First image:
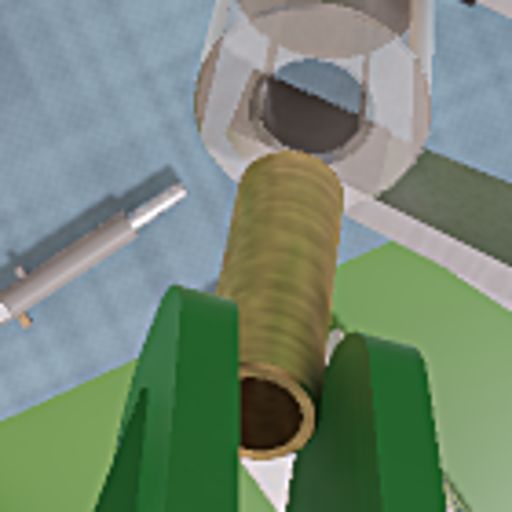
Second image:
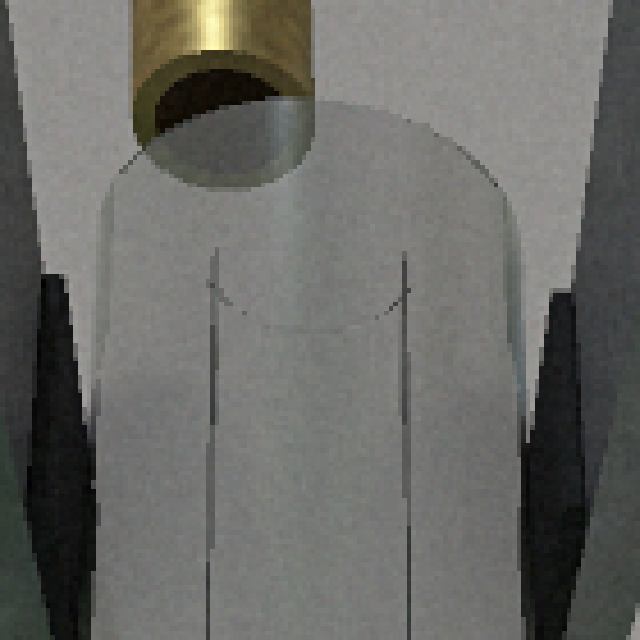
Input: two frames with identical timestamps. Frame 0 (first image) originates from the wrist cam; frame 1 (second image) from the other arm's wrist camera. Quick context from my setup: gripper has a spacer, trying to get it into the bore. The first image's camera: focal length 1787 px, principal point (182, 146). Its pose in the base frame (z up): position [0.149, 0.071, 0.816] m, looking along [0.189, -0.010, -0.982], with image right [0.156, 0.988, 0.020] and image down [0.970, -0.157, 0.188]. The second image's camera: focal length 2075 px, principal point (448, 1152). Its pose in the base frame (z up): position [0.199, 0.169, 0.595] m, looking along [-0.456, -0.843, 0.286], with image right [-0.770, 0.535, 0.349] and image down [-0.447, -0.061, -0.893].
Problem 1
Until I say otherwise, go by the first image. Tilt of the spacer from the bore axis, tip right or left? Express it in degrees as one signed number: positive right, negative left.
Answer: 1
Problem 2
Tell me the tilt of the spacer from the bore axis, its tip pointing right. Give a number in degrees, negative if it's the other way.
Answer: 1
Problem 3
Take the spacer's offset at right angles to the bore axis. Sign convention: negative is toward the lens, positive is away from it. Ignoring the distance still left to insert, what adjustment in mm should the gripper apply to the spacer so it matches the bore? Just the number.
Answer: -4.3
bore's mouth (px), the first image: (311, 111)
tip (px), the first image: (290, 196)
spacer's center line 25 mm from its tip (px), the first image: (260, 380)
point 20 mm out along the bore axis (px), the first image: (295, 235)
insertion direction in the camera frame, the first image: [0.12, -0.50, 0.85]
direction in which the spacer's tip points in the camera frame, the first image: [0.14, -0.52, 0.84]
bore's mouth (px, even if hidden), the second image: (310, 255)
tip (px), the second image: (223, 123)
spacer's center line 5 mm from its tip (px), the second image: (222, 43)
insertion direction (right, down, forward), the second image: [0.02, 0.96, -0.29]
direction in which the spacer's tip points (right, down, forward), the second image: [0.04, 0.96, -0.29]
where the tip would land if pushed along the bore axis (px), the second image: (221, 247)
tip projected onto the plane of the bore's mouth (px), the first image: (296, 151)
